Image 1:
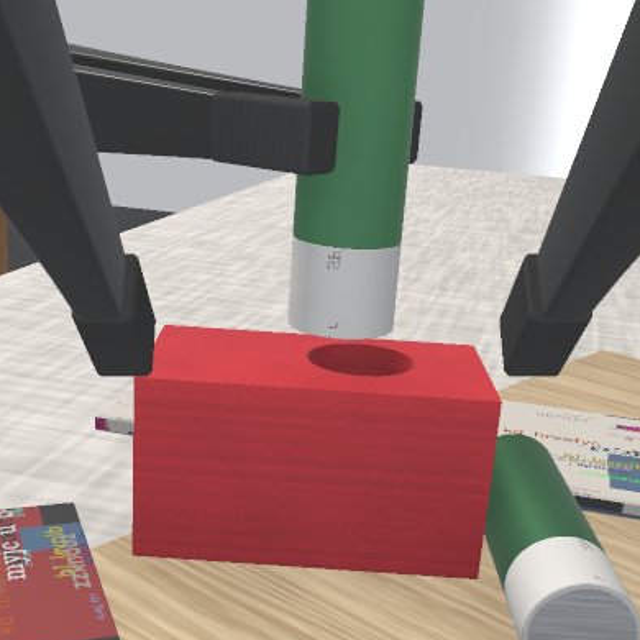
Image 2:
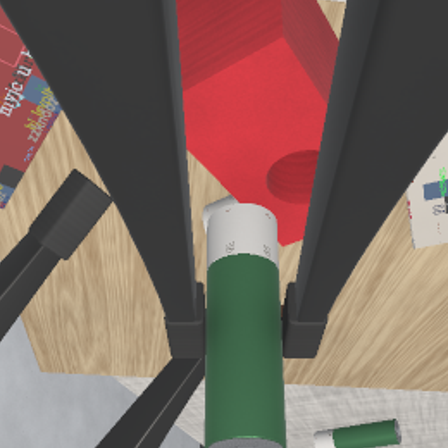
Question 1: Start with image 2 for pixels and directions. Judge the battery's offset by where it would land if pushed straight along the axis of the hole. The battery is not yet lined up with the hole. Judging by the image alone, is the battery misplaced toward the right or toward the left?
Toward the left

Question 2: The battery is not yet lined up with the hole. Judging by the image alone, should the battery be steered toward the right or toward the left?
Toward the right

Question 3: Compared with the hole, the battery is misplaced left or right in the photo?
Left

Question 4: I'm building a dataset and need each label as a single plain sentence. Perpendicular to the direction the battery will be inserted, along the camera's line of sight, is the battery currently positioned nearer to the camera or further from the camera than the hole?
It is positioned further from the camera.

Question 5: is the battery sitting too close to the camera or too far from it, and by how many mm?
too far from the camera, 3.8 mm
